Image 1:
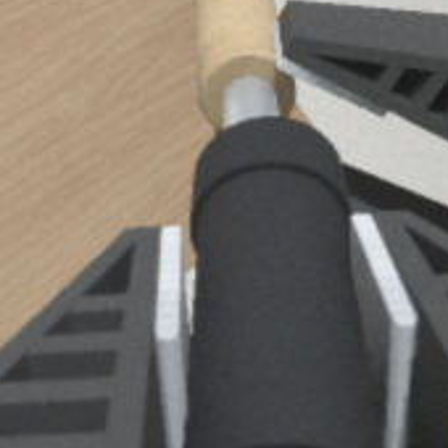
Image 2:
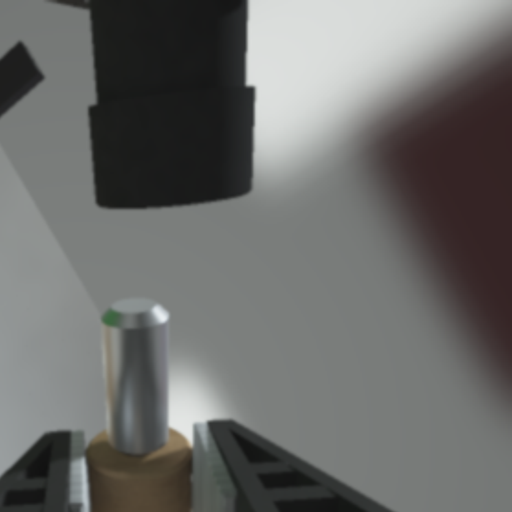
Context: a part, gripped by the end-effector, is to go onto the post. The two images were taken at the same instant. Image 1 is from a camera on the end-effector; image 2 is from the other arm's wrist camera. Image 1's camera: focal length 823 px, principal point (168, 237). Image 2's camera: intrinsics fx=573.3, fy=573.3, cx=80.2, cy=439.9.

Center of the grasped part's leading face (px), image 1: (268, 181)
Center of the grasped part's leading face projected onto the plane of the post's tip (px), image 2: (172, 295)
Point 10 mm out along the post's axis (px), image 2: (131, 226)
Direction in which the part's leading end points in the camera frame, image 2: [0.10, 0.88, 0.46]
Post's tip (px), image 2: (133, 305)
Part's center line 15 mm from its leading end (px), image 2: (168, 54)
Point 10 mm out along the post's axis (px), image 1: (264, 209)
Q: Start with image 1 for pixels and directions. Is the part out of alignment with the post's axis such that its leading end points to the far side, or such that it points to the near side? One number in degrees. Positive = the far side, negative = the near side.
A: 1.2
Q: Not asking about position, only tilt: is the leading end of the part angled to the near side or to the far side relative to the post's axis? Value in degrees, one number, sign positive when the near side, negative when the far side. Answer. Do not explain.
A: -1.2
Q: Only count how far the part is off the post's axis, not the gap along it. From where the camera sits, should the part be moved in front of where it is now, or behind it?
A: behind
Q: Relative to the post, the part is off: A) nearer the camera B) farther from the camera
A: A
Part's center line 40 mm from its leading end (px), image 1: (279, 425)
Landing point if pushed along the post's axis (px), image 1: (260, 132)
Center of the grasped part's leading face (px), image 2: (172, 198)
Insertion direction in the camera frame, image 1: [0.01, -0.60, 0.80]
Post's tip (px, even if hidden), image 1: (258, 169)
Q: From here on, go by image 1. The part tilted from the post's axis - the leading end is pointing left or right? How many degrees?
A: Right, 3.5 deg
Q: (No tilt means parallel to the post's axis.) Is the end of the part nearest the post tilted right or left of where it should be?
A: right
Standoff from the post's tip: 12.4 mm
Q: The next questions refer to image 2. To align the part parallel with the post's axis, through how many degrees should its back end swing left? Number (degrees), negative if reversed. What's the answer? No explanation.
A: -1.5
